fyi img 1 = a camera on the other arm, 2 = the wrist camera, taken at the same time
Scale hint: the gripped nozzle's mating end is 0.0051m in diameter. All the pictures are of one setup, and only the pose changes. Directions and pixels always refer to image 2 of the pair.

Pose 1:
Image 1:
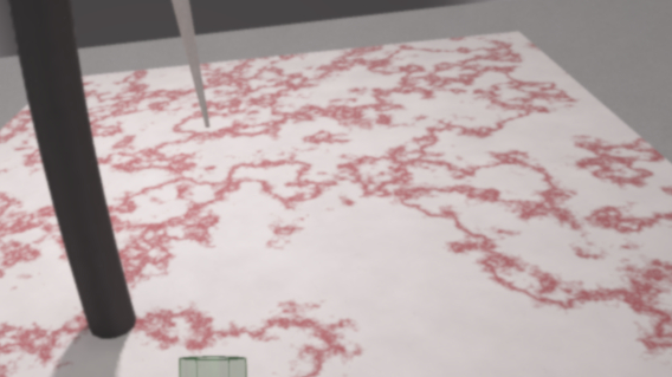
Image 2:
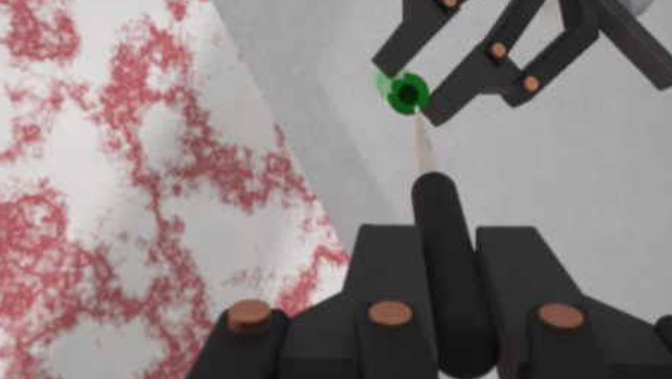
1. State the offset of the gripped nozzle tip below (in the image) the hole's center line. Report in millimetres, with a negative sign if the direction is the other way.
1
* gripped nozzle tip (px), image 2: x=416, y=107
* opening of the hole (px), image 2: x=408, y=94

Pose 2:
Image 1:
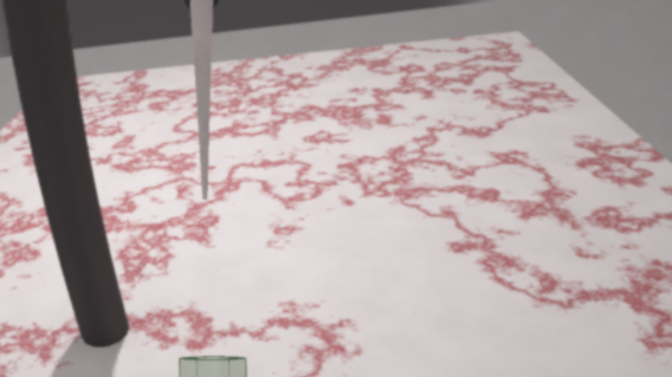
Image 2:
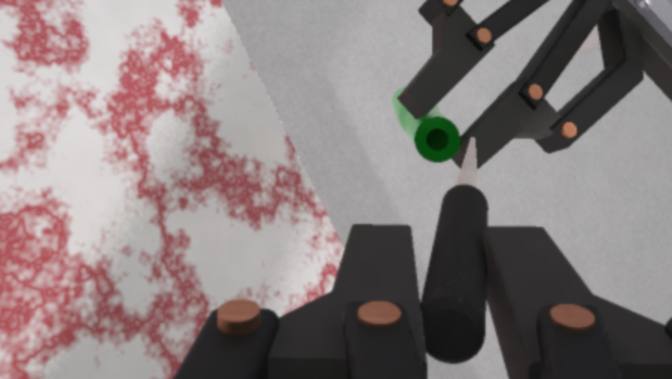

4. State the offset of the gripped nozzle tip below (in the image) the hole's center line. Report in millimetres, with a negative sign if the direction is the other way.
-3
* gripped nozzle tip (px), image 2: x=472, y=139
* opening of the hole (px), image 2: x=437, y=139

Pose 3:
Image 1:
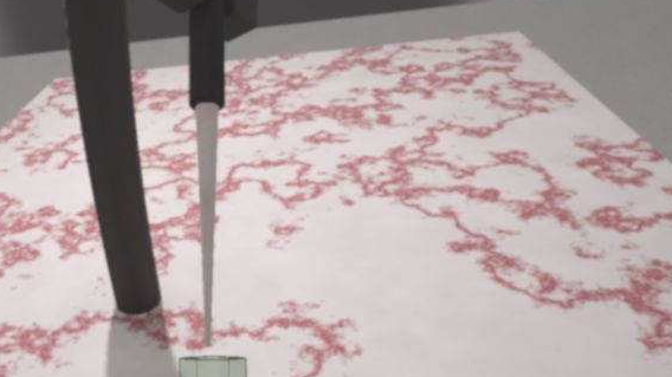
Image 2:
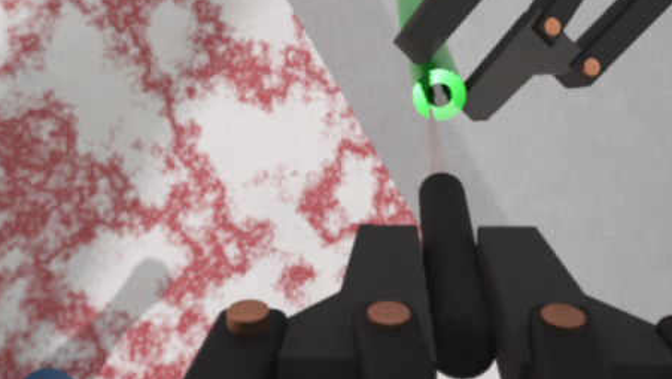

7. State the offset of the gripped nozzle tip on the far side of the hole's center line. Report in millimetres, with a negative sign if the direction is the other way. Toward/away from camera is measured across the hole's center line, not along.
2
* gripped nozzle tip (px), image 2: x=430, y=109
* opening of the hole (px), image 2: x=439, y=95

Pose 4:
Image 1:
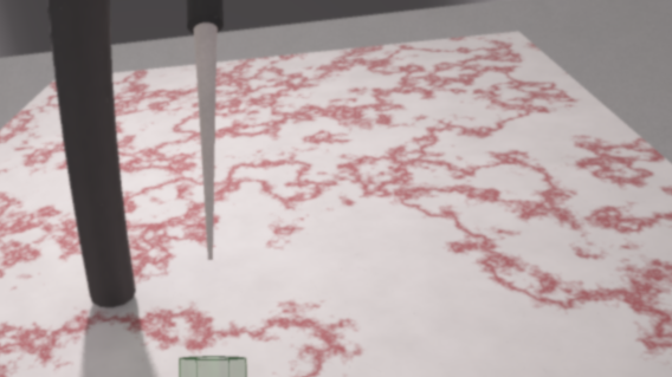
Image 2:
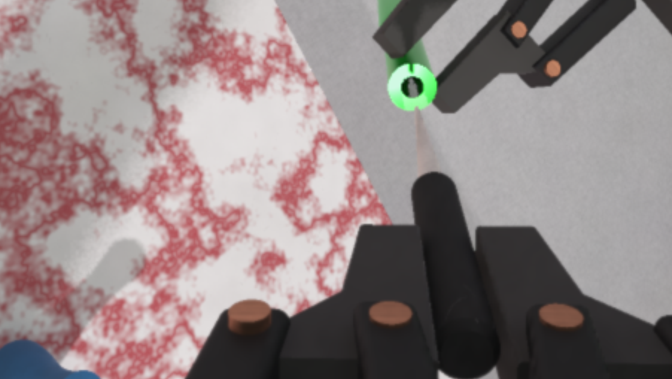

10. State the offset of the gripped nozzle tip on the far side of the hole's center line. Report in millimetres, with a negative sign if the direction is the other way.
0
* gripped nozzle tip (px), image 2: x=416, y=107
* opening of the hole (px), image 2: x=412, y=87

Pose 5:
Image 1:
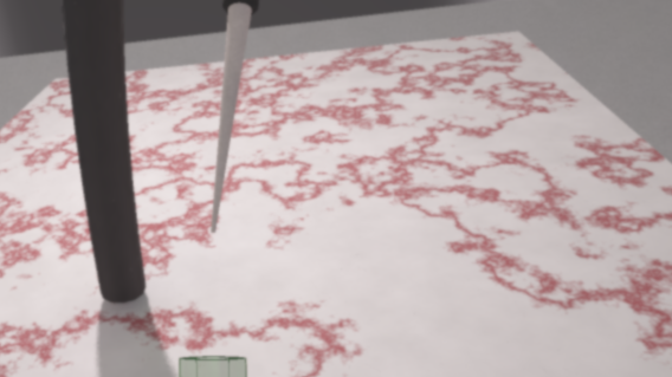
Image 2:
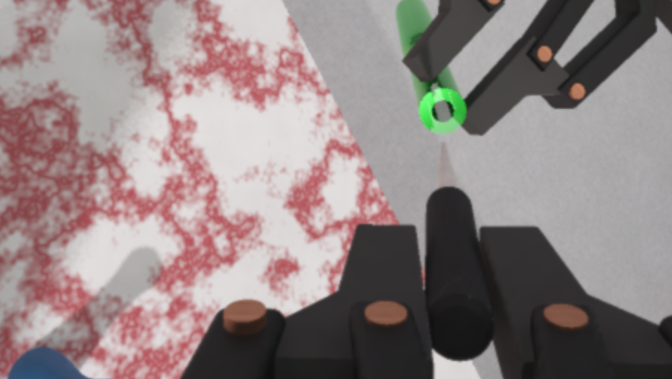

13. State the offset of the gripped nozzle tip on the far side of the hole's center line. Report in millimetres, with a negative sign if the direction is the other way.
0
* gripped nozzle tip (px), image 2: x=443, y=144
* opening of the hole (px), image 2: x=442, y=111
